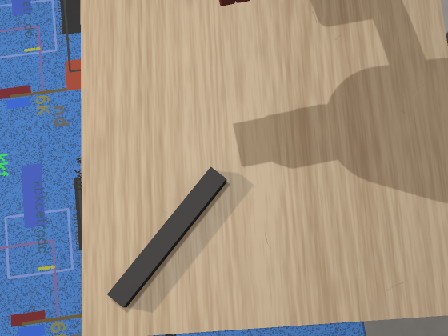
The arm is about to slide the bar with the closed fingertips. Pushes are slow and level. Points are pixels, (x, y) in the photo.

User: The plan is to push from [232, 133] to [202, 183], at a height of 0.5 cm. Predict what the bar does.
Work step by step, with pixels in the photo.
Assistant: In the photo, it goes mostly down.
The center of mass is at [169, 236].
The push's line passes through the center of mass.
Pushing down, through the center of mass, slides it with almost no turn.
Answer: It slides along with almost no turn.
